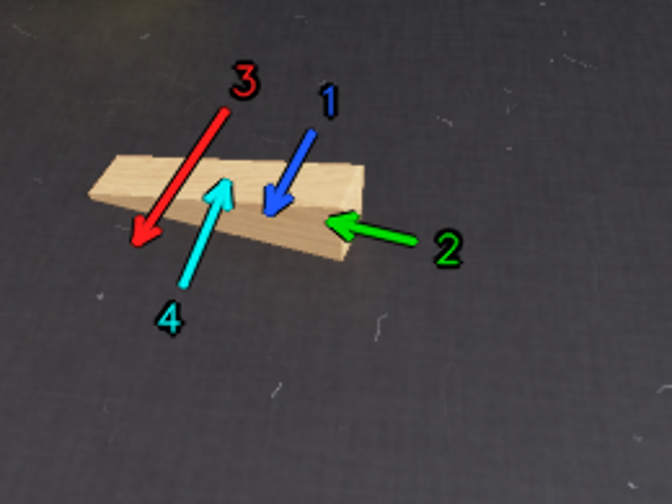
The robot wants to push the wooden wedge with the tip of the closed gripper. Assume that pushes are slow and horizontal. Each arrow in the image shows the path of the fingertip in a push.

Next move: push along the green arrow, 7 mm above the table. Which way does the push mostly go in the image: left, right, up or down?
left

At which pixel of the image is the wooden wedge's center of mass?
(255, 199)

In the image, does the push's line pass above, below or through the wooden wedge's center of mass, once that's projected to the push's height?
Through it

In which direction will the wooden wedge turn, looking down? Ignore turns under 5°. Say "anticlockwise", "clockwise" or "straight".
straight
